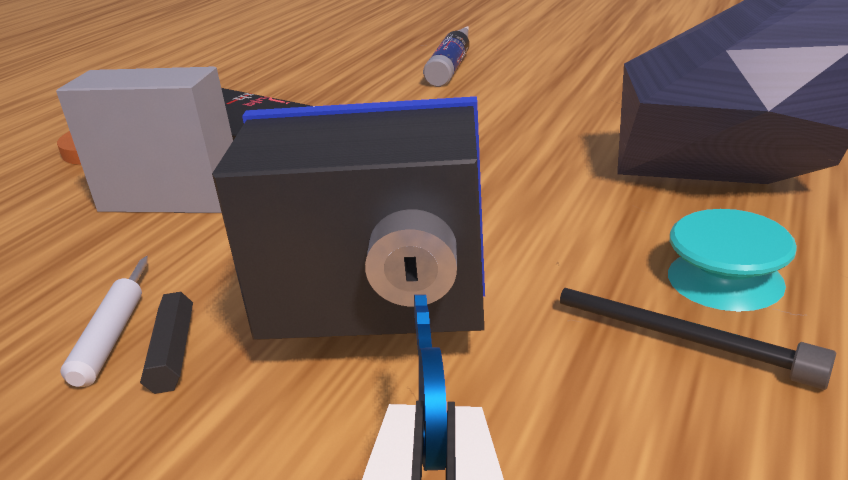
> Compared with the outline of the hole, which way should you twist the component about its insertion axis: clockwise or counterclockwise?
Twist it counterclockwise.

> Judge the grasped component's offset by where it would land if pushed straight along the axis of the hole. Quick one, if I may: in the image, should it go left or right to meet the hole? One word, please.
left

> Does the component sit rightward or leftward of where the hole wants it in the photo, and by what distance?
Rightward, 2.4 mm

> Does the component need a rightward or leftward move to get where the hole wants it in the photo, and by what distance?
Leftward, 2.4 mm

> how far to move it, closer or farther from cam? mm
closer, 0.6 mm

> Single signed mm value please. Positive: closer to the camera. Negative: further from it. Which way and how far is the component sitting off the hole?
-0.6

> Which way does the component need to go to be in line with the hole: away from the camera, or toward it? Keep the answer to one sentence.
It needs to go toward the camera.

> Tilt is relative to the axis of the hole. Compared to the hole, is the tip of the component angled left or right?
Left.

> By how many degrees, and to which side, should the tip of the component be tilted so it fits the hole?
6° to the right

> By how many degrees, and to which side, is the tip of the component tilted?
6° to the left
